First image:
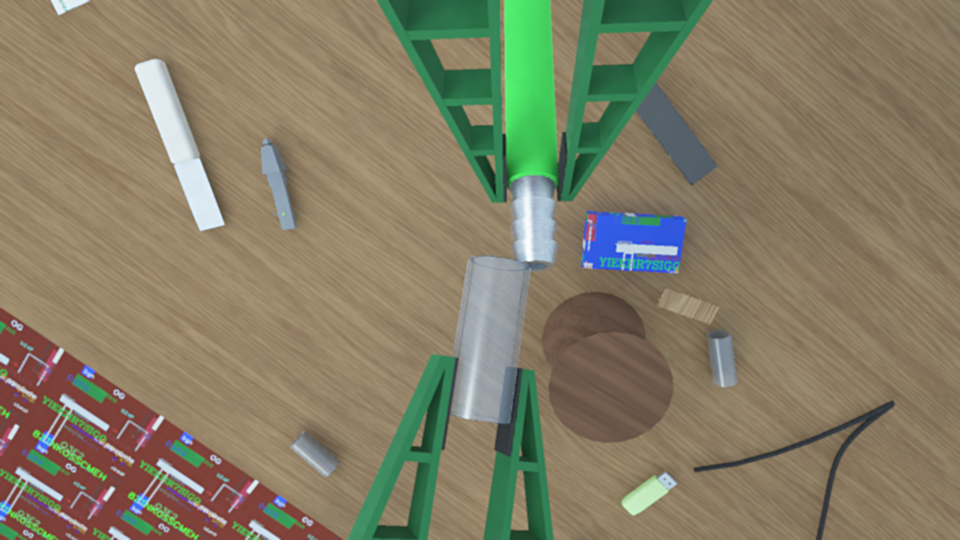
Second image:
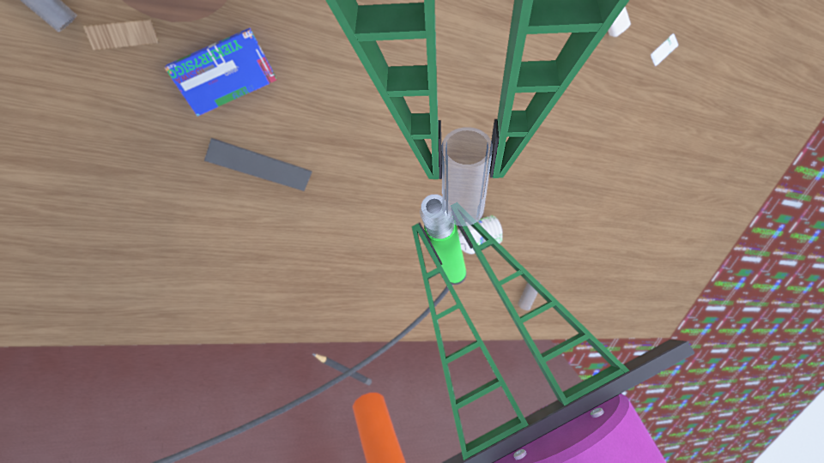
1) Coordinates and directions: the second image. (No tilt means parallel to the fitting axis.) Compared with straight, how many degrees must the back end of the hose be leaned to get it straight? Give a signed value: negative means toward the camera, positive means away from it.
-8°
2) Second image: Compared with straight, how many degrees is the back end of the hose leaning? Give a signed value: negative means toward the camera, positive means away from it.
+8°
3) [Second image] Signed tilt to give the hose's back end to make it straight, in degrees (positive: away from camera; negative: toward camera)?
-8°
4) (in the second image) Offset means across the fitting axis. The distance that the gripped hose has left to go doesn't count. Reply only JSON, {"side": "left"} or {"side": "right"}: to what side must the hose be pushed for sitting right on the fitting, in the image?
{"side": "left"}
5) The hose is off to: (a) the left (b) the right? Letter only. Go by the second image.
b
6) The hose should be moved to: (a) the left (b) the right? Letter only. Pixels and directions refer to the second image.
a
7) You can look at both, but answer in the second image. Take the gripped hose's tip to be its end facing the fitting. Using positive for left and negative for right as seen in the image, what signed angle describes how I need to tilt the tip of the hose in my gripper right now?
-7°
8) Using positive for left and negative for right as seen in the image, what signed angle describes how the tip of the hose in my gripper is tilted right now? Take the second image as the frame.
7°
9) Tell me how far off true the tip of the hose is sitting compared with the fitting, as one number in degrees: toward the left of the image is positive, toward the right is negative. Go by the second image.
7°
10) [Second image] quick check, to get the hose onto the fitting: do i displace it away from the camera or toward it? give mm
away from the camera, 4 mm
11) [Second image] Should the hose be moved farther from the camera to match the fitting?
Yes
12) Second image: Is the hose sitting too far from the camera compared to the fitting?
No
